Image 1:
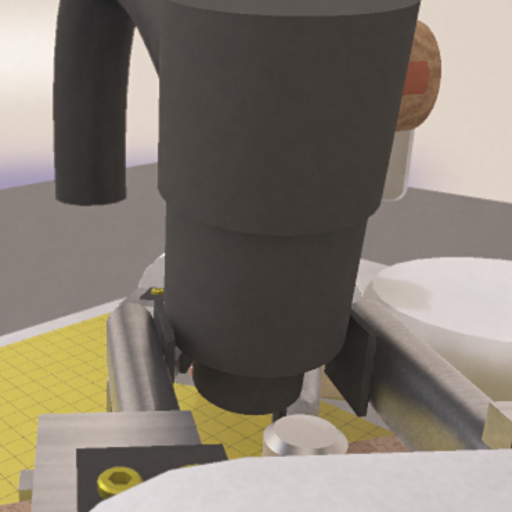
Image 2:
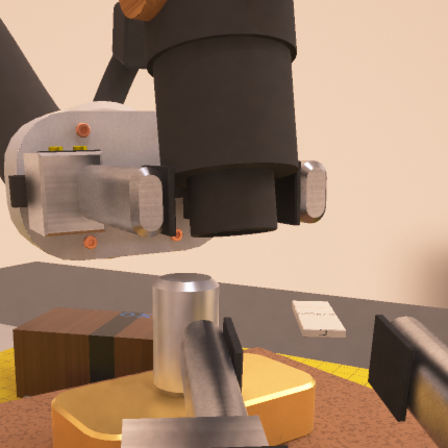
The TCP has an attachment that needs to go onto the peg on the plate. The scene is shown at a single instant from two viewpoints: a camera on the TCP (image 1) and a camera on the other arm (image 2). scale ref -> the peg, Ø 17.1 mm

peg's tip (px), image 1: [305, 430]
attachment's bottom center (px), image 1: [246, 379]
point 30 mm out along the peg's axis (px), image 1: [315, 296]
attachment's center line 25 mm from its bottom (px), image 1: [257, 275]
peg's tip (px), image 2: [185, 277]
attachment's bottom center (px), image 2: [234, 233]
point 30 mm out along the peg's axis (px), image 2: [186, 157]
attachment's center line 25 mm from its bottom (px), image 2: [226, 135]
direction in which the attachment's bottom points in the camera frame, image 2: [0.08, 1.00, 0.04]
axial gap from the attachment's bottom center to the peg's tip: 11.1 mm
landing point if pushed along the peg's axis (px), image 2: [233, 275]
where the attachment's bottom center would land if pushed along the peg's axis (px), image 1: [244, 426]

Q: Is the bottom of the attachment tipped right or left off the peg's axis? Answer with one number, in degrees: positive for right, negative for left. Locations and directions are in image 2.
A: 5

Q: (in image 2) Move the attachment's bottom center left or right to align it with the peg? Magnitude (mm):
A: 12.2 mm left

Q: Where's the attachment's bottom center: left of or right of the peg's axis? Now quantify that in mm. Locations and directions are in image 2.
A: 12.2 mm right

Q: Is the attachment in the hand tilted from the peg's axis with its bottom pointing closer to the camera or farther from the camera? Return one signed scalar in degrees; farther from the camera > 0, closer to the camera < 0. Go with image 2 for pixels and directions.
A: -10

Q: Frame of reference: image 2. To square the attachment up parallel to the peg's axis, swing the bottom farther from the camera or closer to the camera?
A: farther

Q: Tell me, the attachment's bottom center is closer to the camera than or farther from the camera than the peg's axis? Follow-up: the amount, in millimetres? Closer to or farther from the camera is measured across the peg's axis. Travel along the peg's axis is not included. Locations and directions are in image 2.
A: 2.7 mm farther

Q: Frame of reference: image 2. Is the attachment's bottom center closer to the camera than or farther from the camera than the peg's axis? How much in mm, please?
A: 2.7 mm farther

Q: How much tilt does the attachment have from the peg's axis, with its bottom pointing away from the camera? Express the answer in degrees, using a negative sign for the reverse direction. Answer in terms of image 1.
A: 11

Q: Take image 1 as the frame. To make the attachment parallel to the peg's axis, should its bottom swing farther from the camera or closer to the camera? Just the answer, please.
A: closer
